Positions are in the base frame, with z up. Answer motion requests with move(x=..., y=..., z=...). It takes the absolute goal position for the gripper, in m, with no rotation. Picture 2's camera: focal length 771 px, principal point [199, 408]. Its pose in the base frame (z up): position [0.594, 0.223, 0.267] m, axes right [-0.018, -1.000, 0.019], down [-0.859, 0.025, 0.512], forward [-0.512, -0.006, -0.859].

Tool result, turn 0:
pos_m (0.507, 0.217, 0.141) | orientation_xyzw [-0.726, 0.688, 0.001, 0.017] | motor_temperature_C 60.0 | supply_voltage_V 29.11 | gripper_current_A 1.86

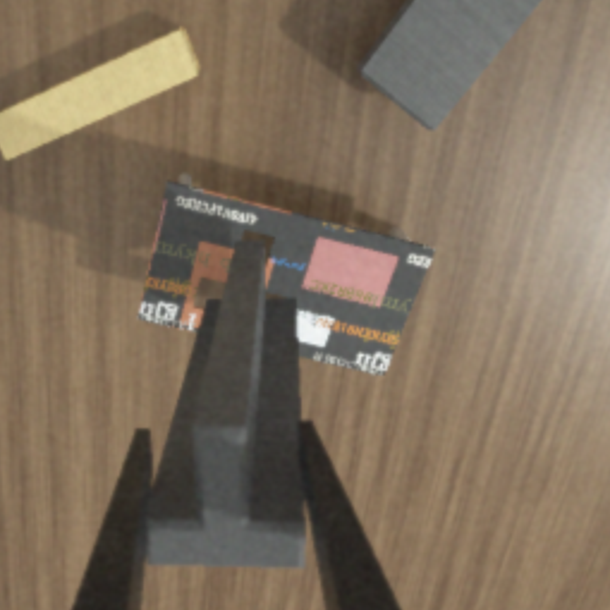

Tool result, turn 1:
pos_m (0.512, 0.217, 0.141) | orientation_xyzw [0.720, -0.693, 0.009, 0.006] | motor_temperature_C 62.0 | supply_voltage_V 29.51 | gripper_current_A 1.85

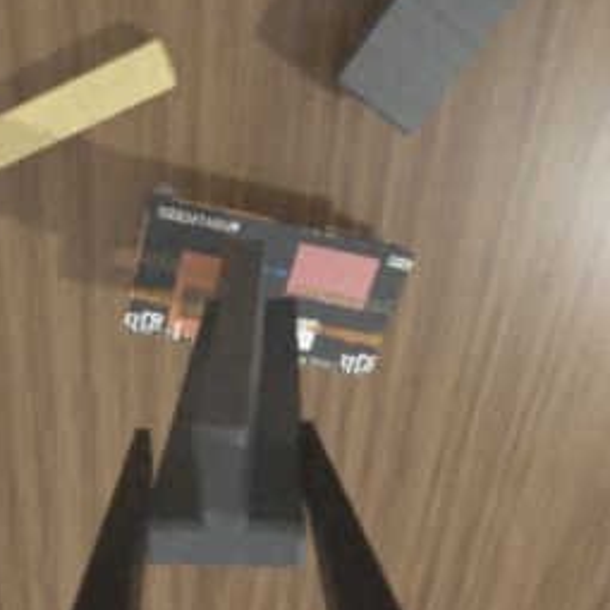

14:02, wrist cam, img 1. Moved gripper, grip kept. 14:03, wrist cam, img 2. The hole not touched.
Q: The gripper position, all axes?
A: (0.512, 0.217, 0.141)
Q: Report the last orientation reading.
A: [0.720, -0.693, 0.009, 0.006]
